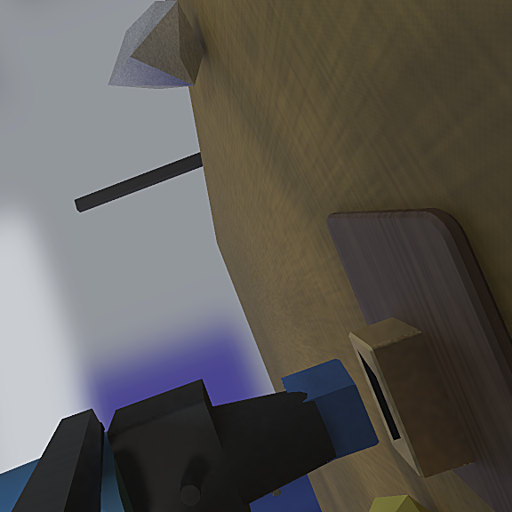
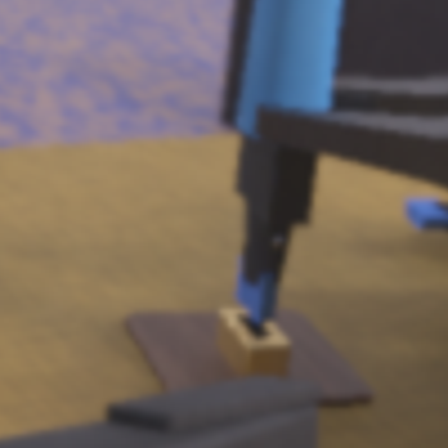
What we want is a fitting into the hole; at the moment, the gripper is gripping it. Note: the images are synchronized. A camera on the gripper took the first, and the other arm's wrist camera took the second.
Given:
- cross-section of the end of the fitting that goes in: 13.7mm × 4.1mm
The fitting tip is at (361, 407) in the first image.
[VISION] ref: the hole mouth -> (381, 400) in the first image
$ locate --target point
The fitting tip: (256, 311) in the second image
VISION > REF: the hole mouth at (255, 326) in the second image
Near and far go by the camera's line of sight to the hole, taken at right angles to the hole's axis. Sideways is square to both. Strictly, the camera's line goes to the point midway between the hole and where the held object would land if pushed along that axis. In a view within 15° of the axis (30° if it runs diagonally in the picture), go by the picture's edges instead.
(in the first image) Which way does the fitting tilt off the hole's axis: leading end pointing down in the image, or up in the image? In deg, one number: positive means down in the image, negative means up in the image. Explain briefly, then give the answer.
Leading end at (361, 407)
30 mm back along its center line: (170, 474)
If it were straight, that would be at (169, 472)
The difference has a component of 2.7 px down in the image
At about 7.93 px/mm, that's 2.7 / 7.93 = 0.3 mm
Its back end leans asin(0.3 / 30) = 1° that way, so its leading end points up in the image
So: -1
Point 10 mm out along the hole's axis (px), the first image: (316, 422)
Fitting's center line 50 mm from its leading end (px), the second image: (291, 53)
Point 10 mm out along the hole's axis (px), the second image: (261, 276)
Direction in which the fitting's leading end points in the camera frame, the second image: [-0.12, 0.96, 0.26]
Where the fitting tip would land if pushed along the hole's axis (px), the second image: (255, 326)
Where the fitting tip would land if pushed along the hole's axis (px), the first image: (381, 400)
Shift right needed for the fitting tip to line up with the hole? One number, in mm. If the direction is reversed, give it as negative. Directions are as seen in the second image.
0.0
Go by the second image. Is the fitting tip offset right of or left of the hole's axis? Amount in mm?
0.0 mm
